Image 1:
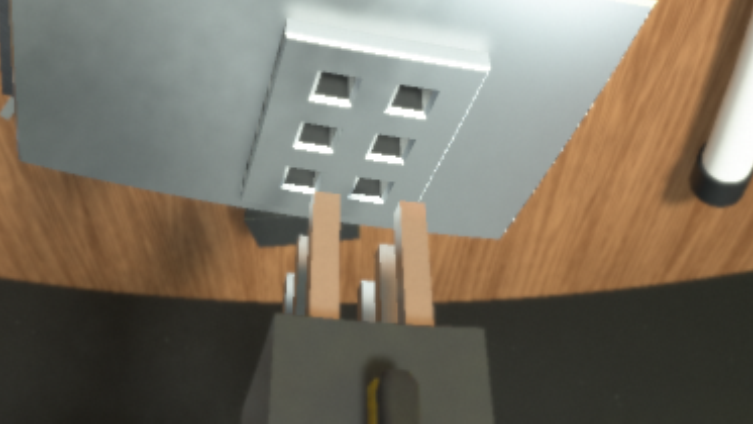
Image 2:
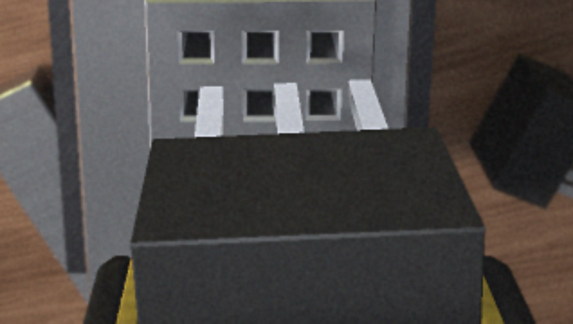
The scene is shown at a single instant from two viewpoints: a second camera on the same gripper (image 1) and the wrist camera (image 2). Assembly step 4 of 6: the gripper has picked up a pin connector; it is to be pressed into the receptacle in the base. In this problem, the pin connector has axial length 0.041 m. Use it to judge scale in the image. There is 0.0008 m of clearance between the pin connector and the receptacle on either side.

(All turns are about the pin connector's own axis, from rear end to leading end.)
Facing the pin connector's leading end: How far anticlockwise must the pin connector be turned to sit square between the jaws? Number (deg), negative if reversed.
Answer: 2
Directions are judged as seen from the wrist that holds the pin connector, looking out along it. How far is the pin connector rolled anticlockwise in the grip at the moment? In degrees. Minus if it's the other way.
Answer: 2
